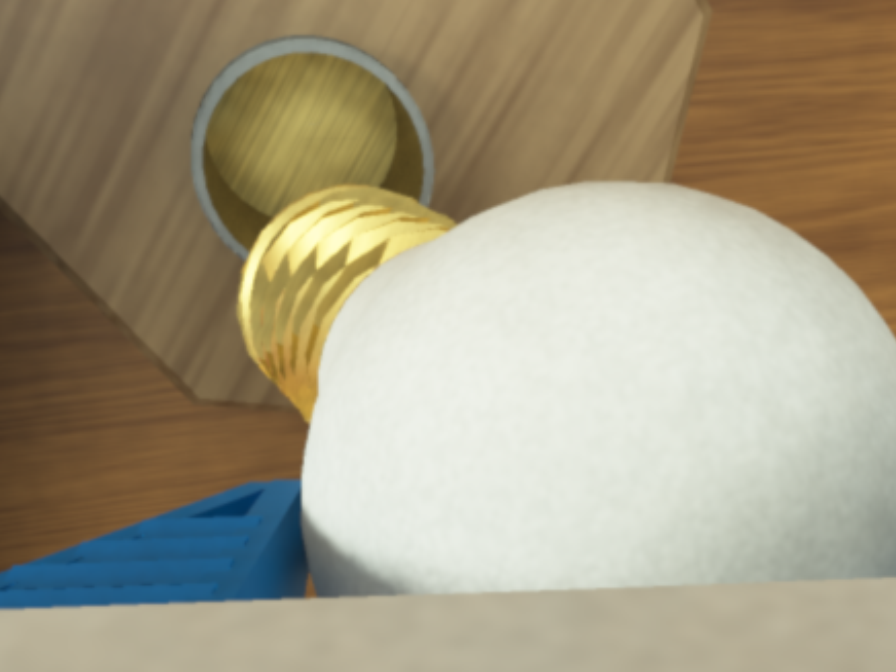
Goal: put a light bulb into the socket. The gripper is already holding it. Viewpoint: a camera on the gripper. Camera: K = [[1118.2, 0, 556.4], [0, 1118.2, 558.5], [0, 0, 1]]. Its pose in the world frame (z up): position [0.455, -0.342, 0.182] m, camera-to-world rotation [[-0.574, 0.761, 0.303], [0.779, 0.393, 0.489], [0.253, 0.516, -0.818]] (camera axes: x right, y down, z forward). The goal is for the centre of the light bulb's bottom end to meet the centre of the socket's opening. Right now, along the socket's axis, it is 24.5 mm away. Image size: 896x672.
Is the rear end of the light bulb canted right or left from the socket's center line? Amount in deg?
15.8° right
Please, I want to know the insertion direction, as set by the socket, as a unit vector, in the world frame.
[0.00, 0.00, -1.00]
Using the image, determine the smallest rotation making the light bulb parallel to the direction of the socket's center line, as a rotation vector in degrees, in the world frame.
[13, 10, 0]
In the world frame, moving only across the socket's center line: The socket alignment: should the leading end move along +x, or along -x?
-x
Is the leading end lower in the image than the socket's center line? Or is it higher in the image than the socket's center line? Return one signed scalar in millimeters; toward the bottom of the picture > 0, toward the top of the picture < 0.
8.4
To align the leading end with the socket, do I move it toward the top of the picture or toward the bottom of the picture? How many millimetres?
8.4 mm up
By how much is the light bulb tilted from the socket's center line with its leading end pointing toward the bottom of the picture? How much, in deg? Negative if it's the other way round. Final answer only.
0.2
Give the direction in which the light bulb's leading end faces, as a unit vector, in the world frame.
[0.16, -0.22, -0.96]
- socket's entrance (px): (316, 169)
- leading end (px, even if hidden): (347, 297)
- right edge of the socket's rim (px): (423, 163)
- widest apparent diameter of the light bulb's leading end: 210 px
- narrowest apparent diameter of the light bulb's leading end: 194 px
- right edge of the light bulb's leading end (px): (442, 280)
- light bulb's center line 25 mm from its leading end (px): (444, 371)
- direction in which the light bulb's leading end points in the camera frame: [-0.51, -0.46, 0.73]
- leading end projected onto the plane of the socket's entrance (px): (329, 236)
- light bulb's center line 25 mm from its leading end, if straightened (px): (374, 383)
